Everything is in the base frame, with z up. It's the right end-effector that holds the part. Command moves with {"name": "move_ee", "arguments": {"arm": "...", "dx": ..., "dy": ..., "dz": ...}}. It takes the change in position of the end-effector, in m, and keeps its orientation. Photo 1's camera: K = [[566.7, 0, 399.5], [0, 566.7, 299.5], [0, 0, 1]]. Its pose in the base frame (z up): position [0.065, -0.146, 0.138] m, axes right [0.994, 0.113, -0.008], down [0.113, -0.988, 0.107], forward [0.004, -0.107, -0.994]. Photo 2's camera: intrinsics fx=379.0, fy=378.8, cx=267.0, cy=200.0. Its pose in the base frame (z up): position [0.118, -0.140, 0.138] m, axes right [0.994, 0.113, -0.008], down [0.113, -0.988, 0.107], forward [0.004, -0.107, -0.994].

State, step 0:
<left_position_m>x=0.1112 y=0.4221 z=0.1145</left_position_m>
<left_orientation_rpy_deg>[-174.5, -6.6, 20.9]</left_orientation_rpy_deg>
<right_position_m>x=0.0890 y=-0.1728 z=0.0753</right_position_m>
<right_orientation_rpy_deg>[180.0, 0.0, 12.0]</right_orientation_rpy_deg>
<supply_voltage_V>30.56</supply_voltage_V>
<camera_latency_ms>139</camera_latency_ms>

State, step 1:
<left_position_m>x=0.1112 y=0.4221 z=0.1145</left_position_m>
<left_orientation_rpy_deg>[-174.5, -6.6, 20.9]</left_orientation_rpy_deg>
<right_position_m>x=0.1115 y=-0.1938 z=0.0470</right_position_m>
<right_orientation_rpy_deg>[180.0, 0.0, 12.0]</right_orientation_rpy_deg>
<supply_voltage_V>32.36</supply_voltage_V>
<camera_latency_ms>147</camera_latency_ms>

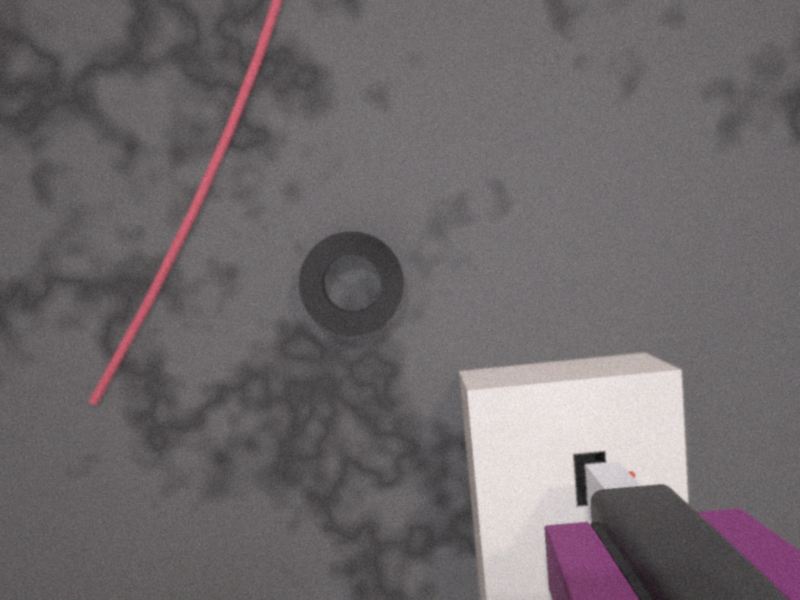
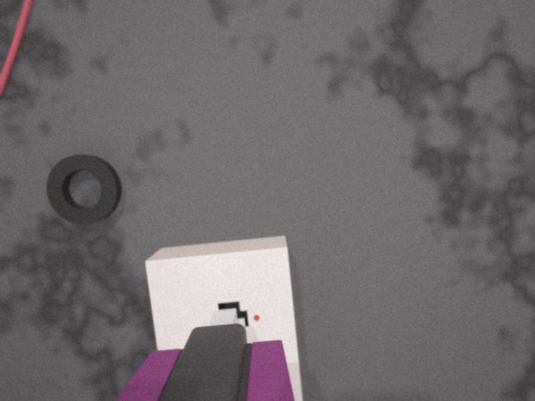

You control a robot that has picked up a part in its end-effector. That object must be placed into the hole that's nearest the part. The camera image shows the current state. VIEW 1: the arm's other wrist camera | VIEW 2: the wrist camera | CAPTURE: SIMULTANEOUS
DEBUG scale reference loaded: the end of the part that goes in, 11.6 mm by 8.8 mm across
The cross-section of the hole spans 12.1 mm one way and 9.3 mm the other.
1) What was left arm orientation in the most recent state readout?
[-174.5, -6.6, 20.9]

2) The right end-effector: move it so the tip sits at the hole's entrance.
{"name": "move_ee", "arguments": {"arm": "right", "dx": 0.0003, "dy": -0.0011, "dz": -0.0078}}

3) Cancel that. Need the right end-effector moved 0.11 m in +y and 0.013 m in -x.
{"name": "move_ee", "arguments": {"arm": "right", "dx": -0.0130, "dy": 0.1100, "dz": 0.0000}}
